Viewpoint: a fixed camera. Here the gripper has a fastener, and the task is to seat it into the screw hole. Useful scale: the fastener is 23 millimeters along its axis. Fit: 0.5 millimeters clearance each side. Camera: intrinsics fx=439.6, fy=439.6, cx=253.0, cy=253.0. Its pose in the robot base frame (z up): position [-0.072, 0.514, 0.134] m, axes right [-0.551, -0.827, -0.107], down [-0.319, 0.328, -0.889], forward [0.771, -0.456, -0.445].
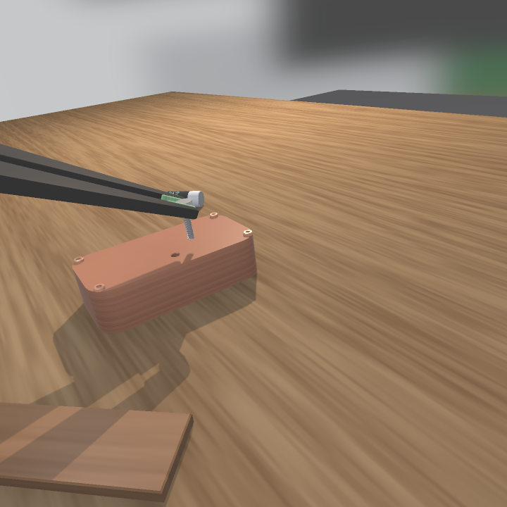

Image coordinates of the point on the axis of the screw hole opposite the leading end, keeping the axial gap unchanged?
(173, 244)
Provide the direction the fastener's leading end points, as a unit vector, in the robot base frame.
[-0.03, -0.01, -1.00]
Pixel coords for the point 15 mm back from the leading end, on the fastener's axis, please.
(186, 214)
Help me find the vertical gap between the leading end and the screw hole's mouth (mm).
7
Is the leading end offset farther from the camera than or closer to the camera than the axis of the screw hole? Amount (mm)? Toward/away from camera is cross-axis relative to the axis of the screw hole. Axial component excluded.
4 mm farther
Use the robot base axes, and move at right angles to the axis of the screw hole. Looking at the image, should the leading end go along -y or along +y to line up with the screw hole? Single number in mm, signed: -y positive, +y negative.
-11
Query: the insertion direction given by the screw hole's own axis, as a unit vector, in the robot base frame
[0.00, 0.00, -1.00]
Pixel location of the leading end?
(191, 238)
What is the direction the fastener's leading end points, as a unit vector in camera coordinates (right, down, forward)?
[0.13, 0.89, 0.43]
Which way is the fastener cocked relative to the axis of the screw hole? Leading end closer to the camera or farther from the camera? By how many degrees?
1° closer
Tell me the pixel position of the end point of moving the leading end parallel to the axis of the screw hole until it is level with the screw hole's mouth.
(193, 248)
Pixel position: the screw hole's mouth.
(175, 254)
